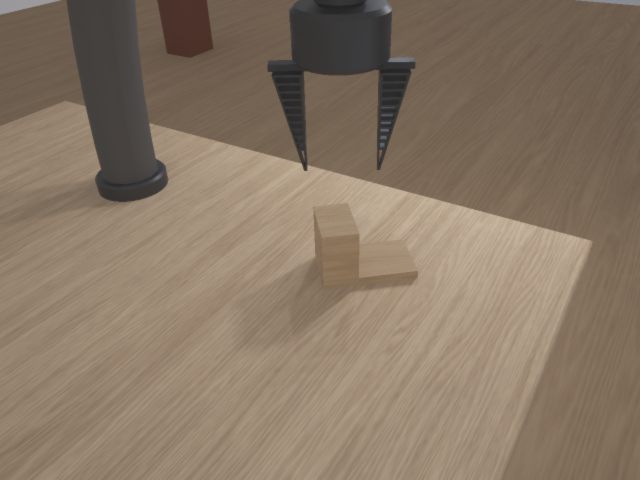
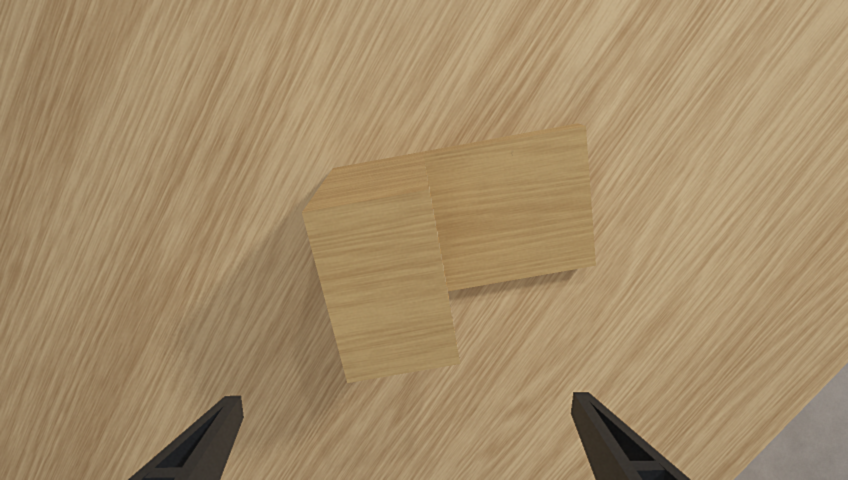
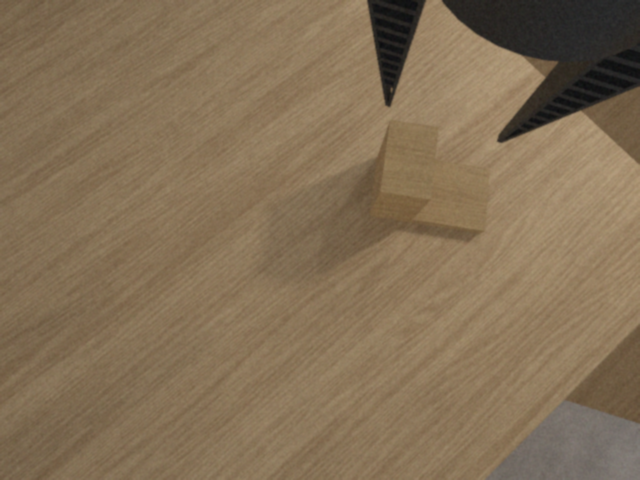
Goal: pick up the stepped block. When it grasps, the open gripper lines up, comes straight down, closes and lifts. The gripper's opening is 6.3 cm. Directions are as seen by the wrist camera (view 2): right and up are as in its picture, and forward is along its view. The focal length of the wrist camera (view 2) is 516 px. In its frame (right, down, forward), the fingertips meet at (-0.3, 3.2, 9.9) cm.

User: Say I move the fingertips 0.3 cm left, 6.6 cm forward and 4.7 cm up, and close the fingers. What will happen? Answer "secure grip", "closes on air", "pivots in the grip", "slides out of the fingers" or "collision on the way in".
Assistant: secure grip
